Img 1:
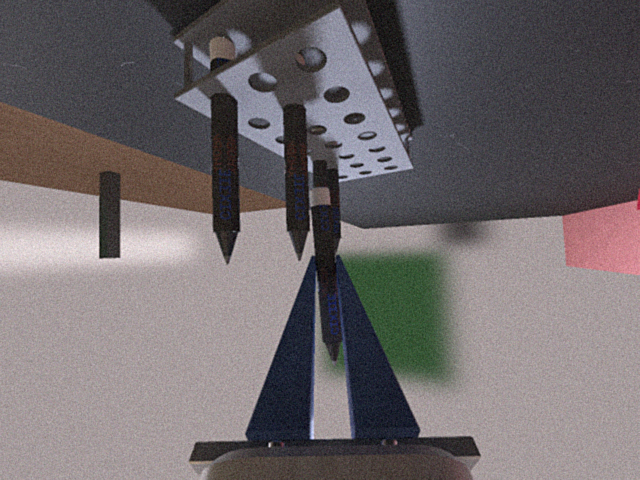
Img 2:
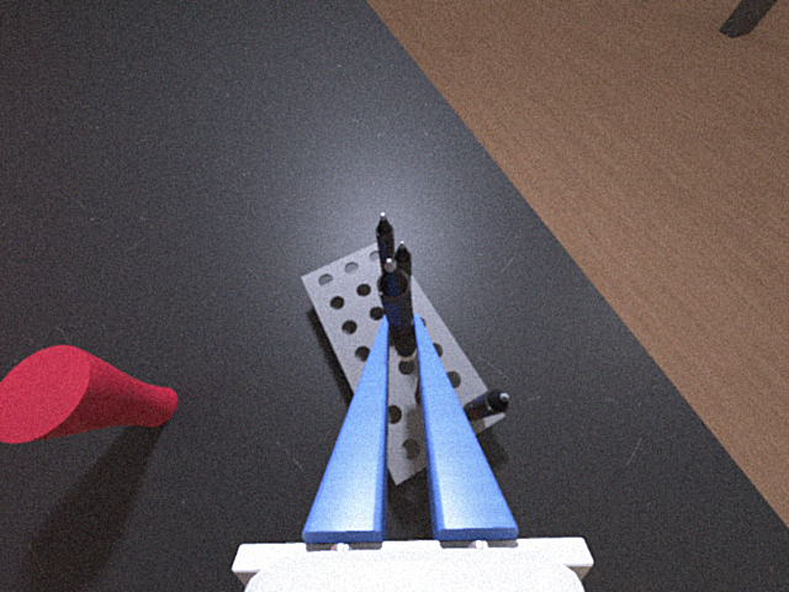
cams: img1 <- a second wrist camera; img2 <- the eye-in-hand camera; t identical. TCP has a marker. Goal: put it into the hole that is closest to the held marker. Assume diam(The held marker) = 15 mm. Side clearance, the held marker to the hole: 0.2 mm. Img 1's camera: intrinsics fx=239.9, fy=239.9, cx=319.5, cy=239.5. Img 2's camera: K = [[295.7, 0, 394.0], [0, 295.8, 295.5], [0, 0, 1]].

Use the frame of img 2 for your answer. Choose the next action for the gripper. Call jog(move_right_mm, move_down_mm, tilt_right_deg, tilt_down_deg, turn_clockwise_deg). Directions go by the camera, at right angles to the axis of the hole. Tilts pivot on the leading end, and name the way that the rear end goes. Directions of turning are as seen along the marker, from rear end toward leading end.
jog(0.0, 1.1, 3, 0, 0)
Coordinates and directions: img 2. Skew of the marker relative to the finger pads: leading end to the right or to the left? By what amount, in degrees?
Right, 3°
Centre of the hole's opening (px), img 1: [316, 130]
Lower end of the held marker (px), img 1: [319, 189]
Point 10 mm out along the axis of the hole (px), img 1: [317, 143]
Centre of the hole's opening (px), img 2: [406, 366]
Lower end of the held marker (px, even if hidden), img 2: [406, 352]
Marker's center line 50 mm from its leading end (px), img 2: [402, 330]
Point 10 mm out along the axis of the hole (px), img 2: [406, 363]
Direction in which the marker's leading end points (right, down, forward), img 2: [0.09, 0.44, 0.90]
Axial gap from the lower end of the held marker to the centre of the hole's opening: 45 mm
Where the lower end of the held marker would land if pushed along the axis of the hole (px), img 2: [406, 365]
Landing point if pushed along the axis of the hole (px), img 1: [316, 131]
